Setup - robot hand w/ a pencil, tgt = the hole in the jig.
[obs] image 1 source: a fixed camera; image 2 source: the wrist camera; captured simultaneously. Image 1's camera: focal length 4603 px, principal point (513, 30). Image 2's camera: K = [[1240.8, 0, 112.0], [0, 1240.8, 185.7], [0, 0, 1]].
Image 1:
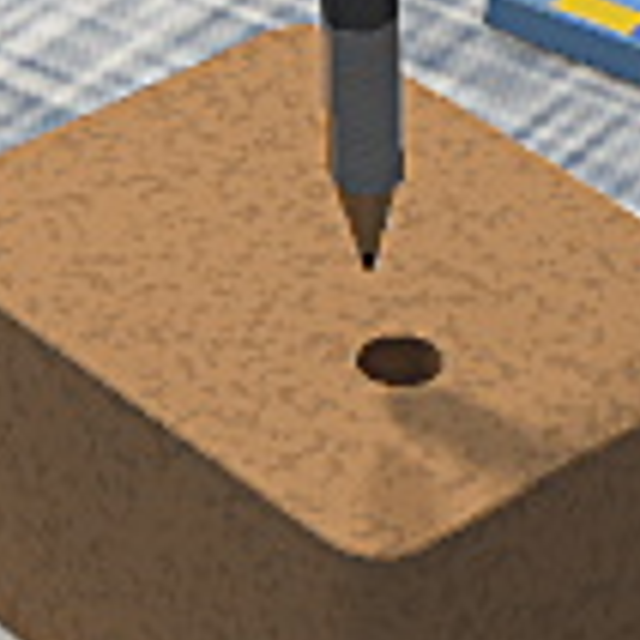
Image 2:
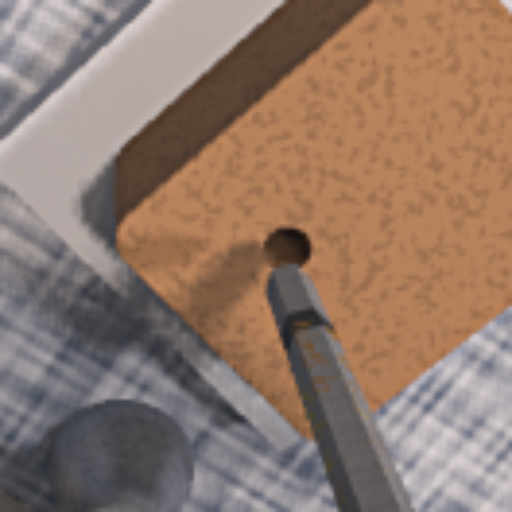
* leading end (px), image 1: (368, 269)
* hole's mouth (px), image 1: (400, 360)
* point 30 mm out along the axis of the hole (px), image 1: (409, 89)
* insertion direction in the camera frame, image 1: [-0.04, 0.84, 0.53]
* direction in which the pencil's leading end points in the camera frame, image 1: [0.01, 0.85, 0.53]
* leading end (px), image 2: (278, 261)
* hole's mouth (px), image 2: (287, 249)
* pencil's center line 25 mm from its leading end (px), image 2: (303, 323)
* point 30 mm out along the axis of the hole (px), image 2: (315, 329)
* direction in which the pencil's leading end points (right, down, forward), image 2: [-0.01, -0.28, 0.96]
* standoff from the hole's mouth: 12.5 mm
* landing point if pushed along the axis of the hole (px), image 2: (269, 231)
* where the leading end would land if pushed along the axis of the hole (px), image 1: (365, 380)
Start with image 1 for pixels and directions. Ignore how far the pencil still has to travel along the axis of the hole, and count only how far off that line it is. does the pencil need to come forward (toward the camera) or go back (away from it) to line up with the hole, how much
back, 3.2 mm
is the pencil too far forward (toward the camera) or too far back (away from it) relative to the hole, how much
too far forward, 3.2 mm
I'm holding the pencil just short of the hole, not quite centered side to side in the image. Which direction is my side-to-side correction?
Rightward.
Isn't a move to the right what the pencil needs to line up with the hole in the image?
Yes
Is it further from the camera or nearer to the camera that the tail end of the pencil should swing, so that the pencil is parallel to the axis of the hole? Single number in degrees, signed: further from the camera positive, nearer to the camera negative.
0
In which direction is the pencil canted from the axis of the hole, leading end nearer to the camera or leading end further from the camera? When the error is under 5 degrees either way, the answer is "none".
none
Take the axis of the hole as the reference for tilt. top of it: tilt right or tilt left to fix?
right
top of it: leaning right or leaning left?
left
